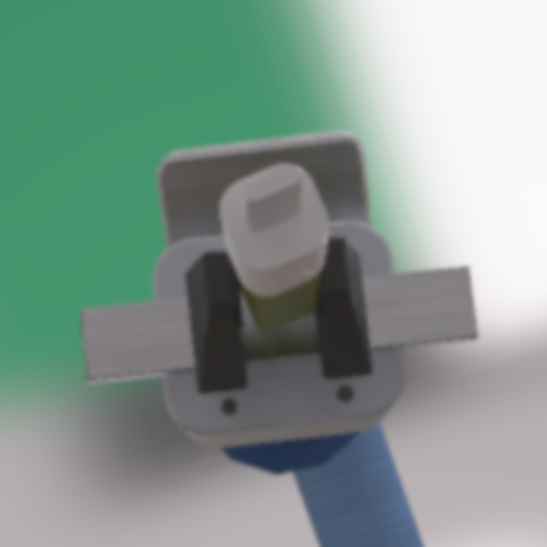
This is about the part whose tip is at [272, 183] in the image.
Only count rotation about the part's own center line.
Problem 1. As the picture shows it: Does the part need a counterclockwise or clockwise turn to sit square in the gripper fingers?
Clockwise
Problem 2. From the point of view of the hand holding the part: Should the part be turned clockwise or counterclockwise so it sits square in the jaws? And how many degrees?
17° counterclockwise
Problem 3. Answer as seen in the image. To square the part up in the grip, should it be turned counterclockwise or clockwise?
Clockwise
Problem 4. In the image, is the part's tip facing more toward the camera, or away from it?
Toward
